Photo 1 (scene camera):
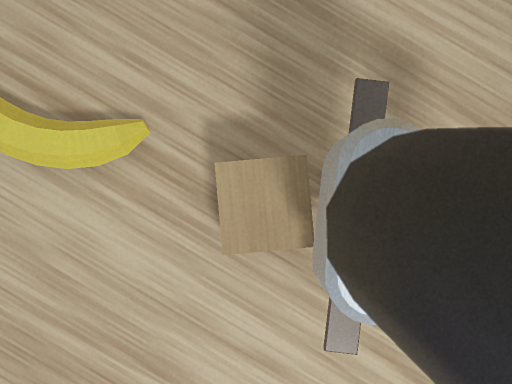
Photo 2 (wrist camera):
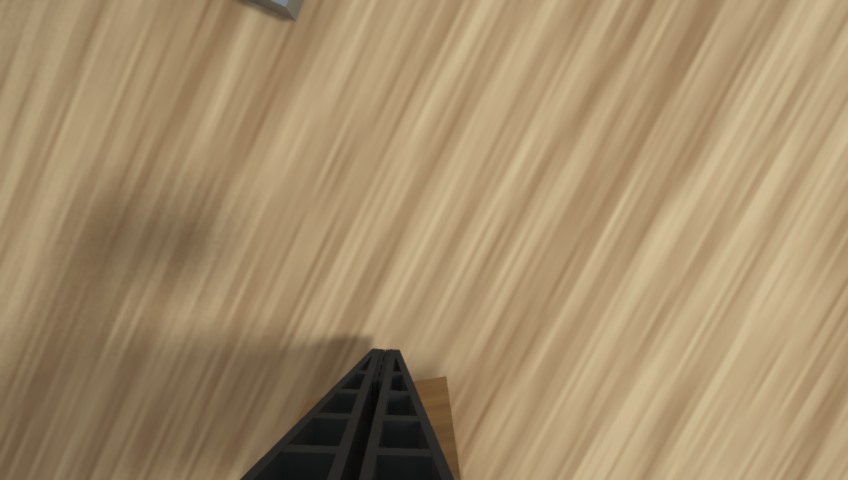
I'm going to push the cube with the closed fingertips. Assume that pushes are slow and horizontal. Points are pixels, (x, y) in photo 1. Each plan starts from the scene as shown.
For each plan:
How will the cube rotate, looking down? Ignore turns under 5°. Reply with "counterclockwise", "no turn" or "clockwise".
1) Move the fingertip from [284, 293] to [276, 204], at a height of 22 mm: counterclockwise
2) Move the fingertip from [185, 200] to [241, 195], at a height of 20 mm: clockwise
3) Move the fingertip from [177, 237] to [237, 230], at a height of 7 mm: counterclockwise
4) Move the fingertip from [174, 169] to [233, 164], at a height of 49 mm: clockwise
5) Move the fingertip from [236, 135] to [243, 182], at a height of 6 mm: counterclockwise
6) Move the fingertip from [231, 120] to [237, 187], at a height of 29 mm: counterclockwise
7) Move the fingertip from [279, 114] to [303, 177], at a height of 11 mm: clockwise
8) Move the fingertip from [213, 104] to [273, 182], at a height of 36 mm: clockwise
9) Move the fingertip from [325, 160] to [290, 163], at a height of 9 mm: counterclockwise
